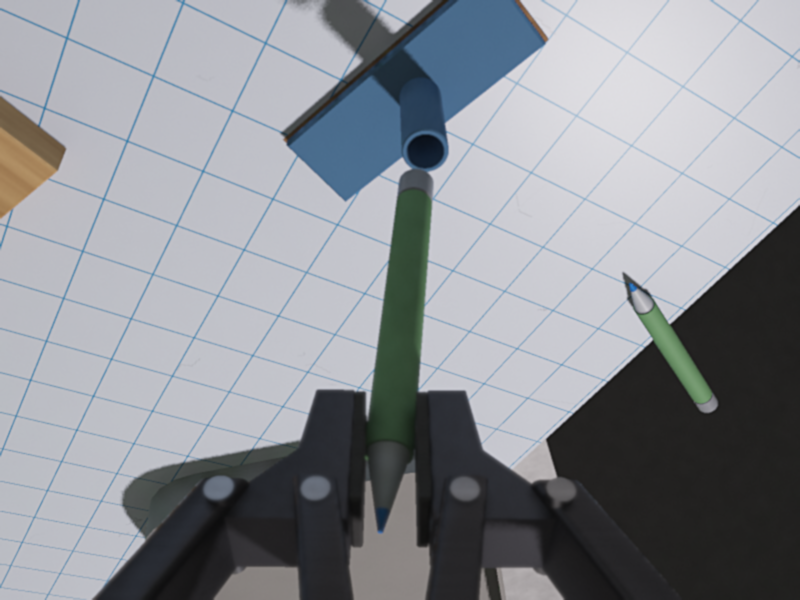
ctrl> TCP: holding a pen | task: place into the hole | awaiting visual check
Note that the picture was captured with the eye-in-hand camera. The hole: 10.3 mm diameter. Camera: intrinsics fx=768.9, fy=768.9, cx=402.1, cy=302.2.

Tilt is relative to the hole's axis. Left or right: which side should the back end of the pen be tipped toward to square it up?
Right
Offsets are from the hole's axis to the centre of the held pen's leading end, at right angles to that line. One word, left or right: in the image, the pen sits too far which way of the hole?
left
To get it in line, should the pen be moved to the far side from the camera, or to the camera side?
To the camera side, 2.0 mm.
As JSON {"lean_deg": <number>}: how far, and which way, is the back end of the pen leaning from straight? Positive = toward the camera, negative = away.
{"lean_deg": -7}
